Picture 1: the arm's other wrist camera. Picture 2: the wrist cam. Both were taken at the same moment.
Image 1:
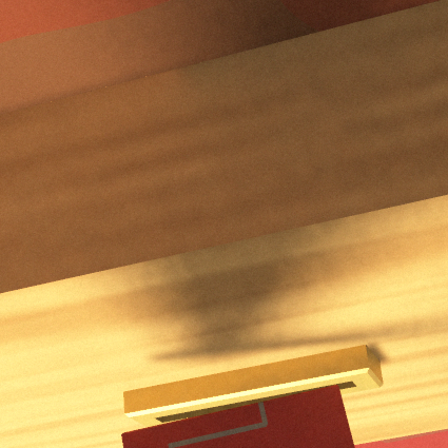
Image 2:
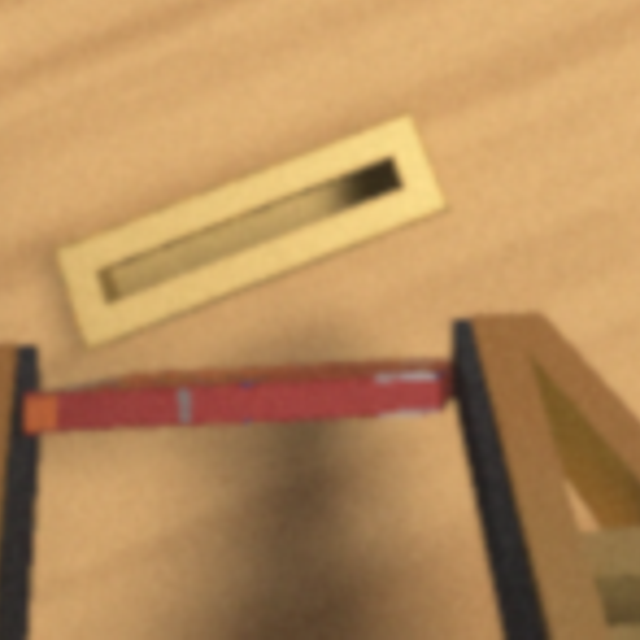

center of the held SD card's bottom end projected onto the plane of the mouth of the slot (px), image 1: (228, 379)
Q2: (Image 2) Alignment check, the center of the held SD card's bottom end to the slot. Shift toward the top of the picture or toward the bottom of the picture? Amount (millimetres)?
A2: up, 10 mm
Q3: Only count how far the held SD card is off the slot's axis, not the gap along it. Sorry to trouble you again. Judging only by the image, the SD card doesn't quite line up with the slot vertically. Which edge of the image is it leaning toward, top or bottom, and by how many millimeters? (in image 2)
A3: Bottom, 10 mm
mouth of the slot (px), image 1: (254, 402)
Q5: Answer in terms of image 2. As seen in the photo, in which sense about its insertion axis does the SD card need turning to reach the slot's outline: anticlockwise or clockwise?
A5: anticlockwise
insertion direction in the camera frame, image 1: [-0.10, -0.88, 0.45]
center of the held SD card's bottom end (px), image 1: (230, 410)
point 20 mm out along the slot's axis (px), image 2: (242, 224)
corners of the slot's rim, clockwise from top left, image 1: (154, 418), (352, 380), (357, 386), (162, 422)
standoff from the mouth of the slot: 3 mm
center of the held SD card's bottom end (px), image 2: (297, 379)
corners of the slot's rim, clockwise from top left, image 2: (94, 270), (392, 154), (406, 188), (106, 305)
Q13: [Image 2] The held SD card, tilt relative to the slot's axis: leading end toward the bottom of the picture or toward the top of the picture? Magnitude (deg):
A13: down, 0.9°
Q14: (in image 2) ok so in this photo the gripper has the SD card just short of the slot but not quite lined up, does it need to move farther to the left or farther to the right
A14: farther to the left
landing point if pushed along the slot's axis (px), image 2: (297, 376)
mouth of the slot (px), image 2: (250, 229)
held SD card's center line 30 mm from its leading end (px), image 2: (233, 402)
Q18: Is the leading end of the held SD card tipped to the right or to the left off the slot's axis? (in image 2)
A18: right
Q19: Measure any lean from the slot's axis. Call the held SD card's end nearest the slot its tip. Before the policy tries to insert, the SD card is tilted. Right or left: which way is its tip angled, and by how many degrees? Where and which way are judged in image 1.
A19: Left, 6.7 degrees
